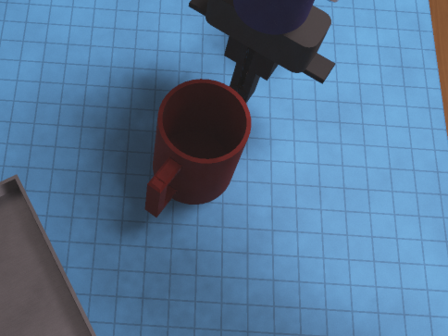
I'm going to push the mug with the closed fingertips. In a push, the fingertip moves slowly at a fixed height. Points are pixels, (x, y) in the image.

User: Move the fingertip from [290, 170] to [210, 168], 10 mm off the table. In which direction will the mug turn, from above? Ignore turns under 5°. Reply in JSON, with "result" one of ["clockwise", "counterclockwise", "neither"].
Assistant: {"result": "neither"}
